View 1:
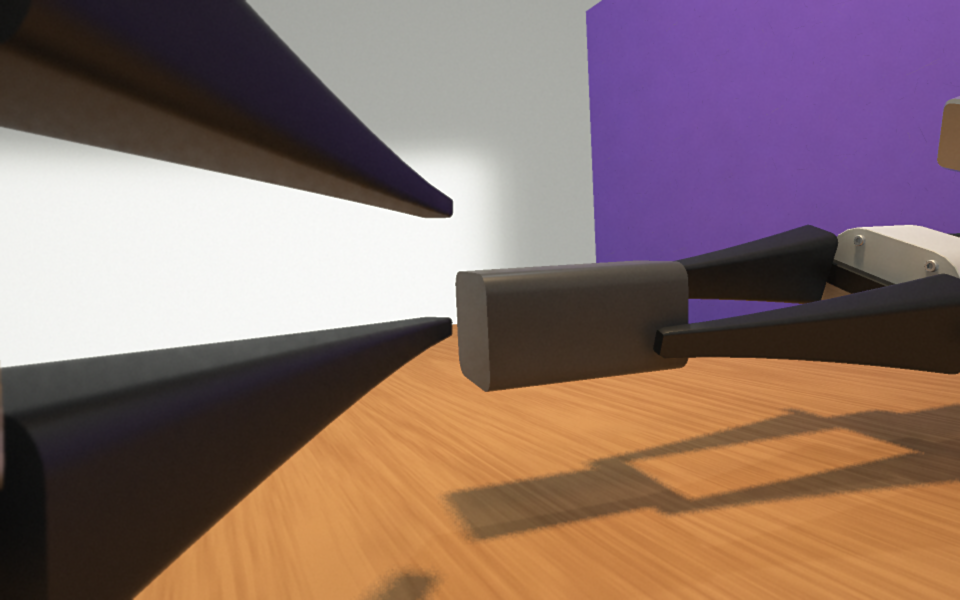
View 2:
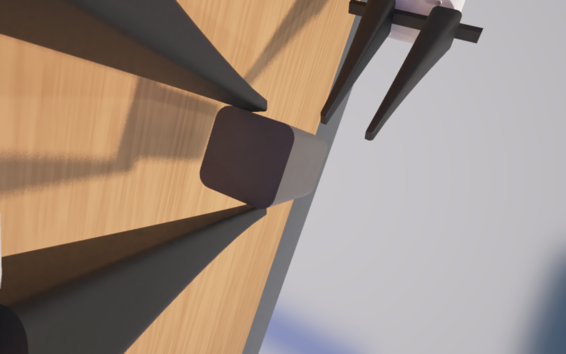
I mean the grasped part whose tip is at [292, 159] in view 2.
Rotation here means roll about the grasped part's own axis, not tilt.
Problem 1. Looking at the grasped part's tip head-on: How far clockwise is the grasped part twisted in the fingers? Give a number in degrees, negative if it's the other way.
-19.0

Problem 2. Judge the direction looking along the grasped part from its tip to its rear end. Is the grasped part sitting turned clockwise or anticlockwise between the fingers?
Anticlockwise
